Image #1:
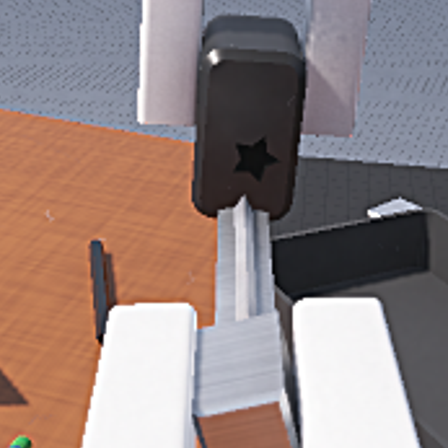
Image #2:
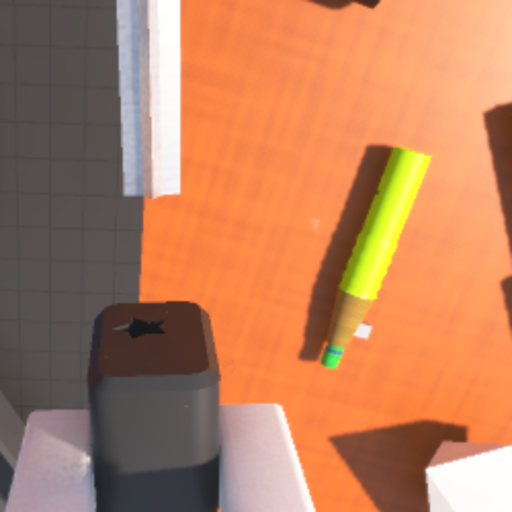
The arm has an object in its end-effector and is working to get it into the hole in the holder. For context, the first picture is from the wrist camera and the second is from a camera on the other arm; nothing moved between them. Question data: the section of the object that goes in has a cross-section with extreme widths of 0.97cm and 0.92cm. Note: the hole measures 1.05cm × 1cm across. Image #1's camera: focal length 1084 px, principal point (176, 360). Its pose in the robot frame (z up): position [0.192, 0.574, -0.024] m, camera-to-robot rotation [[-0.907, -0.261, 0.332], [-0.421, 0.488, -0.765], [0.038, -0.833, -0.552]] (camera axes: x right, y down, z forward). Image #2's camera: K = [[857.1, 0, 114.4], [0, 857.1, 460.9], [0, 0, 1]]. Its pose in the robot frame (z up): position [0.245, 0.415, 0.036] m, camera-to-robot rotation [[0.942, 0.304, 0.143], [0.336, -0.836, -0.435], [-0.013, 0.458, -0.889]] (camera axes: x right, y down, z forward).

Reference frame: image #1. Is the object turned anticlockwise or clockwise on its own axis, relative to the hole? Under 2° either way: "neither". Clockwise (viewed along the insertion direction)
Anticlockwise

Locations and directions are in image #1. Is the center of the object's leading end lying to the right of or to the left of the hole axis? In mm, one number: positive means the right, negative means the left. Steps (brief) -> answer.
Tip at (242, 219), hole at (254, 159)
Gap along the axis ≈ 23.1 mm
Pushed straight in, it lands at (241, 177)
Its miss has a component of 14.6 px to the left
Scale that way ≈ 4.69 px/mm
Offset = 14.6 / 4.69 = 3.1 mm
So: -3.1

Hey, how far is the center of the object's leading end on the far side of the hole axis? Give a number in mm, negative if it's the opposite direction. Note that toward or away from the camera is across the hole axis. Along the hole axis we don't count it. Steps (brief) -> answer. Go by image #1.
Image #1: tip at (242, 219), hole at (254, 159)
Image #2: tip at (152, 192), hole at (141, 327)
Let g be the gap along the axis, d the offset away from image #1's camera, and s the offset to the right in image #1
s ≈ -3.1 mm
In image #1 it looks 11.3 mm out along the axis: 0.33 g + 0.94 d + 0.02 s = 11.3
In image #2 it looks 23.1 mm out along the axis: 0.93 g + 0.37 d - 0.05 s = 23.1
Solving: g = 23.1 mm, d = 4.0 mm
So: +4.0
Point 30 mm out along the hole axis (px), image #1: (258, 212)
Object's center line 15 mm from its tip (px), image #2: (150, 99)
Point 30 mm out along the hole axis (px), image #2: (135, 157)
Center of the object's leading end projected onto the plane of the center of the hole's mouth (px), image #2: (155, 318)
